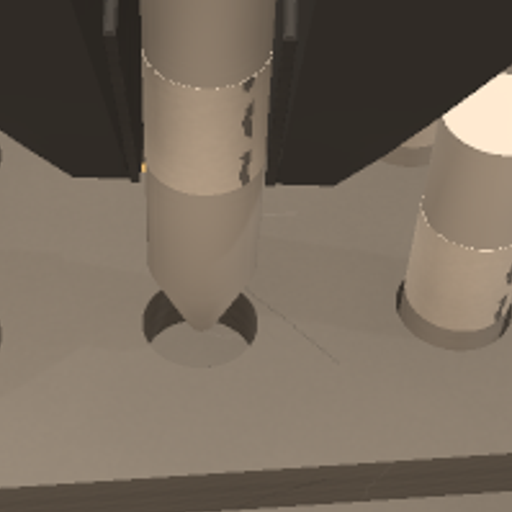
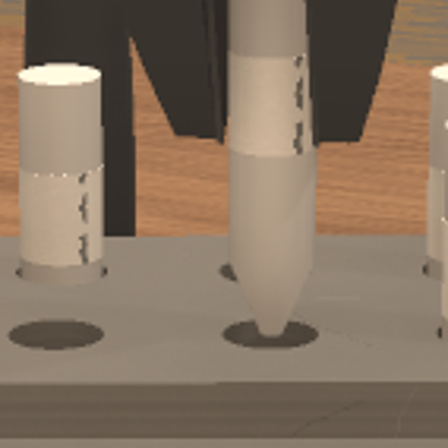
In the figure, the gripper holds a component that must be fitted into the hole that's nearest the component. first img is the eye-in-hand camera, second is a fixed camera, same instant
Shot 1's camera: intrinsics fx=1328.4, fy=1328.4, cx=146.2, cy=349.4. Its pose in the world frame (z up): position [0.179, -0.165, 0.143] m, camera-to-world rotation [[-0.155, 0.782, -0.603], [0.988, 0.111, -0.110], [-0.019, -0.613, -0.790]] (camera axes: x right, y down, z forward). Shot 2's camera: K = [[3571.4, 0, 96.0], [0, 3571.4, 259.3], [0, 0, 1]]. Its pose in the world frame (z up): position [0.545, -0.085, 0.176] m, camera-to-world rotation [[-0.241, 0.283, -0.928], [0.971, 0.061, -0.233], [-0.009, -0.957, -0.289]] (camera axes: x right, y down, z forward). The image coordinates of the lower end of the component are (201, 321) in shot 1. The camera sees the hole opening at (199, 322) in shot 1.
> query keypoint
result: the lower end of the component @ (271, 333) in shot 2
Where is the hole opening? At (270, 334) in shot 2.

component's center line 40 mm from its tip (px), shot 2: (272, 52)
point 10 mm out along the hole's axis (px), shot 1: (201, 264)
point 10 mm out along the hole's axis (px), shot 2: (270, 265)
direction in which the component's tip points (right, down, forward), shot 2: [0.01, 0.96, 0.29]
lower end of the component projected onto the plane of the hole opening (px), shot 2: (271, 334)
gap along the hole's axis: 0 mm

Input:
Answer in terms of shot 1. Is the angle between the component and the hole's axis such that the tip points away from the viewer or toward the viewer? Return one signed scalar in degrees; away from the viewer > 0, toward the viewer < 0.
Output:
0

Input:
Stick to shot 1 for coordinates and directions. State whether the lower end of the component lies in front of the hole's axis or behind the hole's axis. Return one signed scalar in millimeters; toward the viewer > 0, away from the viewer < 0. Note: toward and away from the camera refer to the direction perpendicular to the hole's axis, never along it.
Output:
0
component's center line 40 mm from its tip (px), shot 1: (206, 49)

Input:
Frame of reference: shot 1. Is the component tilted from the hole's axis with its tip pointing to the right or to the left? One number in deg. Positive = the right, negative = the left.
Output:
0
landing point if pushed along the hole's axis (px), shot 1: (201, 322)

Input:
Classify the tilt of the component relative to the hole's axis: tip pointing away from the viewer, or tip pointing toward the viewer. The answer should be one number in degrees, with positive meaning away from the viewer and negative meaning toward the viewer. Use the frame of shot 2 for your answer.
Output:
0

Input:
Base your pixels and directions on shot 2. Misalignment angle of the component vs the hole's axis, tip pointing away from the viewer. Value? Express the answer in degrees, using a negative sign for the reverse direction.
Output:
0
